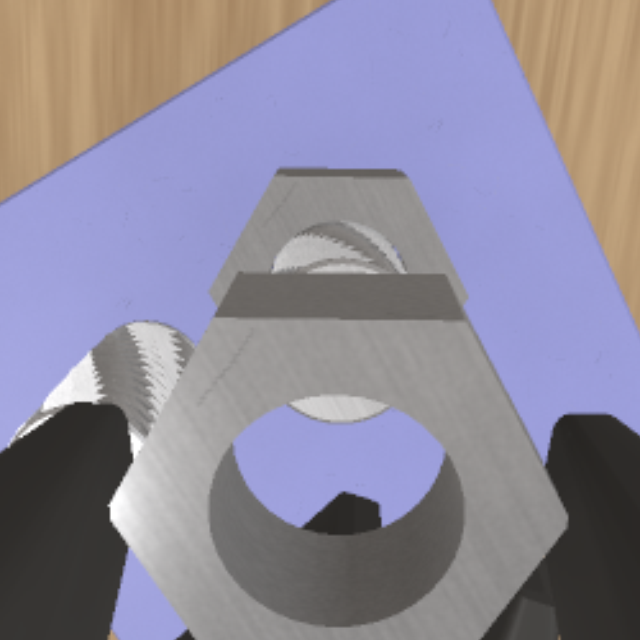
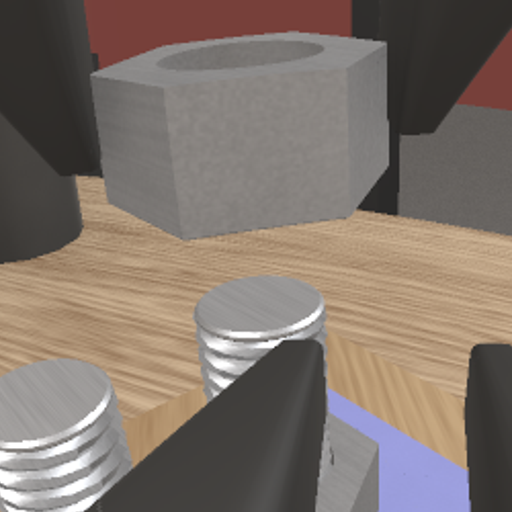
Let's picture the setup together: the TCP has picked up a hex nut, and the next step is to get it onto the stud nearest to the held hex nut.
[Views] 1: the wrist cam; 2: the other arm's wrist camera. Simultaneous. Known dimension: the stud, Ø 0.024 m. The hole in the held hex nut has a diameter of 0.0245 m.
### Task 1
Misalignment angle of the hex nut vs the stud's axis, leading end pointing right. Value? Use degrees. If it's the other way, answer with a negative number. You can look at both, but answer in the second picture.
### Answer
+1
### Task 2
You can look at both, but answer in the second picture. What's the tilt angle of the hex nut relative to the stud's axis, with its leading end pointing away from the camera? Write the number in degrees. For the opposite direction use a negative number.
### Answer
+2
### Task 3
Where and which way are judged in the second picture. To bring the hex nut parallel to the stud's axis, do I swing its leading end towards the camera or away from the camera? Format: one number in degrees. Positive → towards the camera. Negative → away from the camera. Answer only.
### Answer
+2
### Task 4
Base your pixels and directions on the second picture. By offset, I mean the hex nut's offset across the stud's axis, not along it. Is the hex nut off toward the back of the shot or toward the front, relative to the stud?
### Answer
Toward the front
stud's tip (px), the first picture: (341, 345)
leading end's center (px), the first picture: (339, 439)
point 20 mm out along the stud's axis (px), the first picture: (343, 386)
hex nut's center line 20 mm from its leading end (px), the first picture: (335, 515)
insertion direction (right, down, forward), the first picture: [0.02, -0.35, 0.94]
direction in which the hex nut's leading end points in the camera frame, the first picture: [0.05, -0.38, 0.92]
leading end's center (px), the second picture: (250, 183)
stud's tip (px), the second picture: (258, 301)
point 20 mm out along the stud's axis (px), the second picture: (250, 193)
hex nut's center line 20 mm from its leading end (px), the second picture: (240, 56)
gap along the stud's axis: 23.5 mm
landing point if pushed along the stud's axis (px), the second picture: (260, 316)
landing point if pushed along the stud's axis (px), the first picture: (337, 383)
